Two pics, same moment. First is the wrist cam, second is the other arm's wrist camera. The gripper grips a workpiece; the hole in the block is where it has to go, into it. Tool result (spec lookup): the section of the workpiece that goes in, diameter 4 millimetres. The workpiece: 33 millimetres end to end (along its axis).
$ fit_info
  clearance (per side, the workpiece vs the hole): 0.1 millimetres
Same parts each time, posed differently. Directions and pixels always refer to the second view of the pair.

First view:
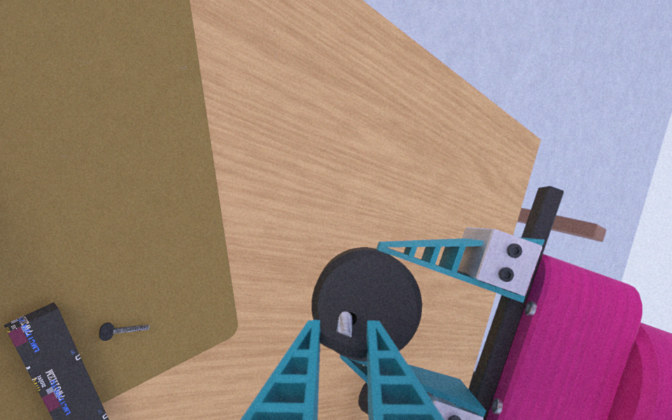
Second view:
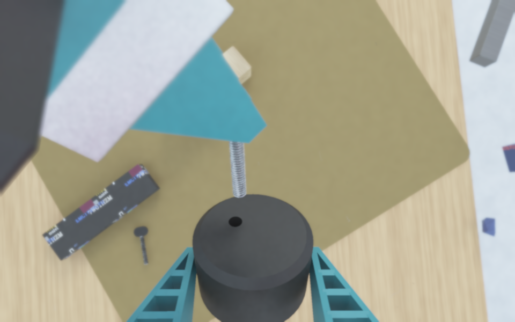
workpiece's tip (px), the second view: (239, 193)
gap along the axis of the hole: 9.7 mm

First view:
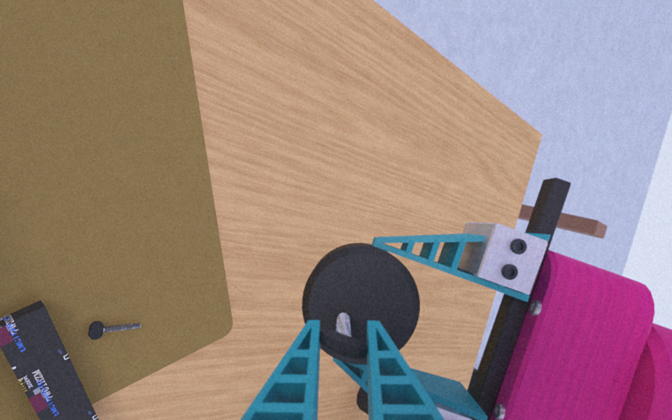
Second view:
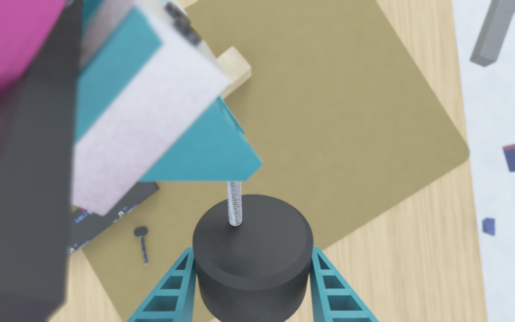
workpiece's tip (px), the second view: (235, 221)
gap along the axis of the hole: 0.1 mm
